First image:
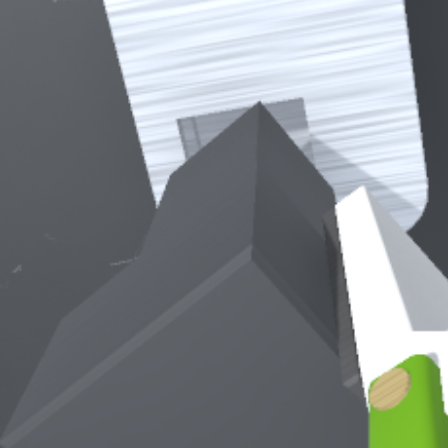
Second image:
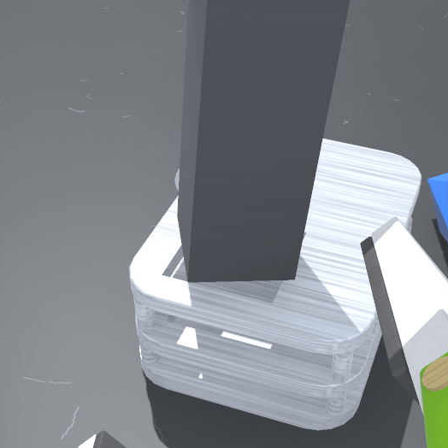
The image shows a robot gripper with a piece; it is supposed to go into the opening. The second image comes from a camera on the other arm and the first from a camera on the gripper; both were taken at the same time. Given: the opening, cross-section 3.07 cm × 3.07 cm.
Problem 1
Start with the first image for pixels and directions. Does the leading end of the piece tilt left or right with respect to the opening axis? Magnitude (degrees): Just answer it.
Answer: Left, 3°

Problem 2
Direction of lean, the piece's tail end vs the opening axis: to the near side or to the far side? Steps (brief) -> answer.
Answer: If it were straight, the piece would be seen about 20° from end-on
It's seen about 16° from end-on
Its tail end leans 20 - 16 = 4° to the near side, so its leading end points to the far side
So: Near side

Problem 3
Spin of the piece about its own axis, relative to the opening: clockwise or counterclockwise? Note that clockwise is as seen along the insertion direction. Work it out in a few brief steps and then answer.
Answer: Across its leading end, its midline runs from [208, 217] to [297, 145]
Matched to the opening, that would run from [195, 192] to [309, 171]
So it's rolled about 29° counterclockwise
So: Counterclockwise

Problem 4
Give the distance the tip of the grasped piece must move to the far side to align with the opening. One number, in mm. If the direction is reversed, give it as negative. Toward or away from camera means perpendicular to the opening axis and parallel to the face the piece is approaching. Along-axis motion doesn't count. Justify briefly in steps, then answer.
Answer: The first image: leading end at [252, 182], opening at [251, 169]
The second image: leading end at [234, 246], opening at [236, 253]
Let g be the gap along the axis, d the offset away from the first image's camera, and s the offset to the right in the first image
s ≈ 0.9 mm
In the first image it looks 2.9 mm out along the axis: 0.33 g + 0.94 d - 0.01 s = 2.9
In the second image it looks 1.7 mm out along the axis: 0.76 g - 0.45 d - 0.47 s = 1.7
Solving: g = 3.8 mm, d = 1.8 mm
So: -1.8
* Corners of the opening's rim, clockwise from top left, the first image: [176, 119], [303, 97], [324, 218], [204, 236]
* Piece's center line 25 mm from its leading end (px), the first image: [249, 213]
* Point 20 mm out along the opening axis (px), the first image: [243, 198]
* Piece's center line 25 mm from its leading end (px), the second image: [243, 167]
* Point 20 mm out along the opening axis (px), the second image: [236, 192]
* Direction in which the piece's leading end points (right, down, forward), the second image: [-0.13, 0.71, 0.69]
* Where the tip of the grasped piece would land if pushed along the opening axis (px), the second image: [234, 257]
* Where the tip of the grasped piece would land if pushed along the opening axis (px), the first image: [253, 177]

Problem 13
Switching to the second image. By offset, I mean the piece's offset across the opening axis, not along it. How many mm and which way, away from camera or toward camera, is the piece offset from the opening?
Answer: 1.8 mm toward the camera.
